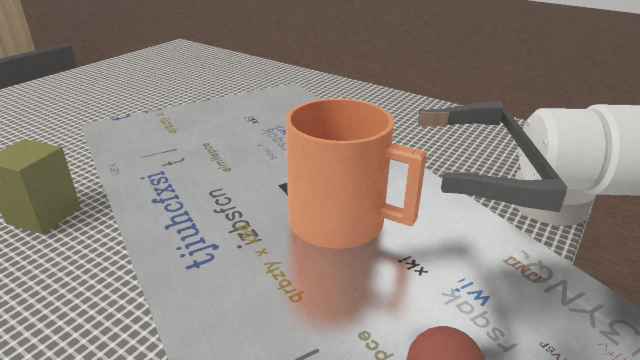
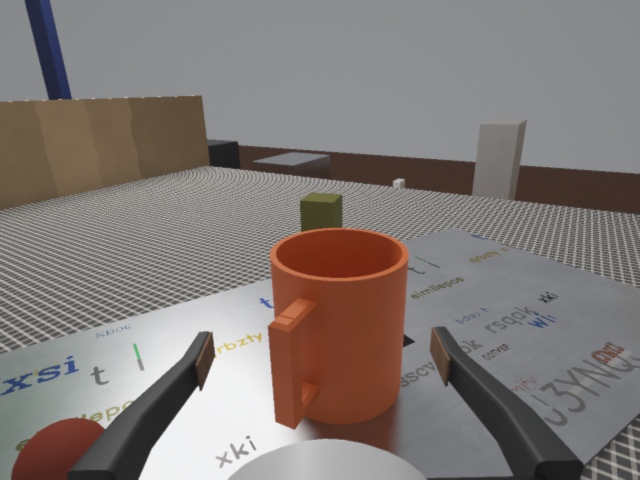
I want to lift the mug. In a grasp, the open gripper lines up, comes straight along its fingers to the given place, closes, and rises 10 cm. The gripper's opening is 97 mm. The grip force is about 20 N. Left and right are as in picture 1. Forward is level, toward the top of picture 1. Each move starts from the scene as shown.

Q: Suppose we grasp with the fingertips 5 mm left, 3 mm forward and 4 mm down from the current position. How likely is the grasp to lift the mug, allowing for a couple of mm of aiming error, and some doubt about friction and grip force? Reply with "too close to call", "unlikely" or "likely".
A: unlikely

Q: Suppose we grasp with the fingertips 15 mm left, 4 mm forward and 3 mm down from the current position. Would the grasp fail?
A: No.

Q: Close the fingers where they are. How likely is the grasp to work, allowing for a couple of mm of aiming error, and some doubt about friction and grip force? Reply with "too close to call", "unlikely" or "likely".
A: unlikely

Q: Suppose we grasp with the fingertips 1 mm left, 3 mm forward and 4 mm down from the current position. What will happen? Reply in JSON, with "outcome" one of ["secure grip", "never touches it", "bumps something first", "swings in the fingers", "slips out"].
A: {"outcome": "never touches it"}

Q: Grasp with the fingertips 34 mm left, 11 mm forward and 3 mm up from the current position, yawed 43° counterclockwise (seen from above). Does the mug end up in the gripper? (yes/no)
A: no

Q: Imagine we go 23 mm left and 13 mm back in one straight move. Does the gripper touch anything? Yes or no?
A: No

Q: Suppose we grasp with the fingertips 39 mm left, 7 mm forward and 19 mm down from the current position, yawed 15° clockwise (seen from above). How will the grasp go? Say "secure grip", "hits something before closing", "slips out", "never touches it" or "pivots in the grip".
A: secure grip

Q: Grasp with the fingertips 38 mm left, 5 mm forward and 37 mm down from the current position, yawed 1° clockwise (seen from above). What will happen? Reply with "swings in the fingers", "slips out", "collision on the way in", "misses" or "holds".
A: collision on the way in
